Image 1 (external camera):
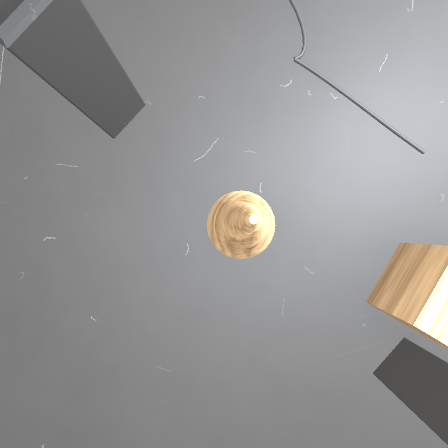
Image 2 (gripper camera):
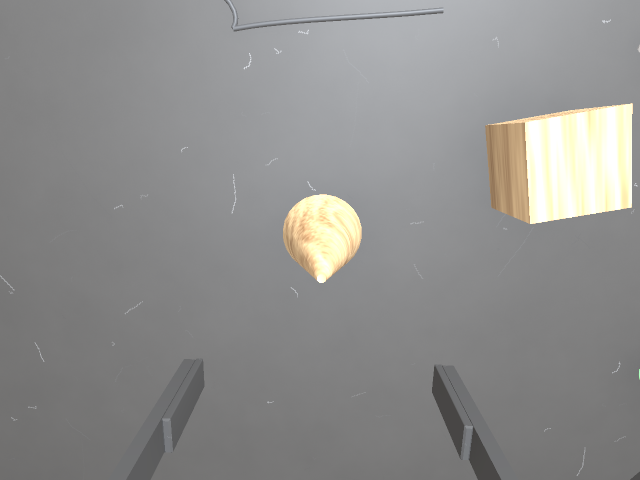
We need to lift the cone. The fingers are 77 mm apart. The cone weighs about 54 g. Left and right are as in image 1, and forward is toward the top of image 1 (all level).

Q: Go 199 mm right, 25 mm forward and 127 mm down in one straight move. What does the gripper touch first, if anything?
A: Nothing
